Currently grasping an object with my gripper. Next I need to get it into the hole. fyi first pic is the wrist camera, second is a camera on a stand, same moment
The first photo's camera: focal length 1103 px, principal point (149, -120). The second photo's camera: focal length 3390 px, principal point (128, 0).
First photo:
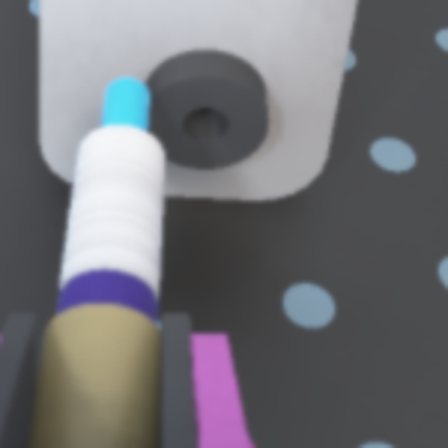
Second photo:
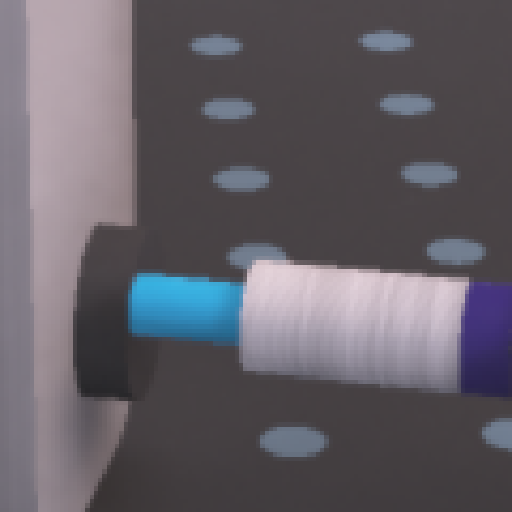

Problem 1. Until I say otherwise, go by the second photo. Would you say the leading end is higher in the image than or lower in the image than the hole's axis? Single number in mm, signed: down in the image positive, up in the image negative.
-1
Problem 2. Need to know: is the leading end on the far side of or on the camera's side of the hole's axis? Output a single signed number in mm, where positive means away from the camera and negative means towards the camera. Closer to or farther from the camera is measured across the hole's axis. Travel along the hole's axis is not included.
-10
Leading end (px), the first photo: (127, 93)
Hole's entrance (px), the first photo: (205, 124)
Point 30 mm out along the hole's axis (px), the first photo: (213, 389)
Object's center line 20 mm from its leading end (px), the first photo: (112, 255)
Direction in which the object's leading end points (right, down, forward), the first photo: [0.05, -0.53, 0.85]
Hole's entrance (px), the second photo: (146, 314)
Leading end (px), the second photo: (136, 303)
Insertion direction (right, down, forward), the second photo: [-0.97, -0.07, 0.22]
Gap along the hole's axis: 1 mm
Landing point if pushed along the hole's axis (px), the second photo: (120, 302)
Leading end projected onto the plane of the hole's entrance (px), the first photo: (127, 85)
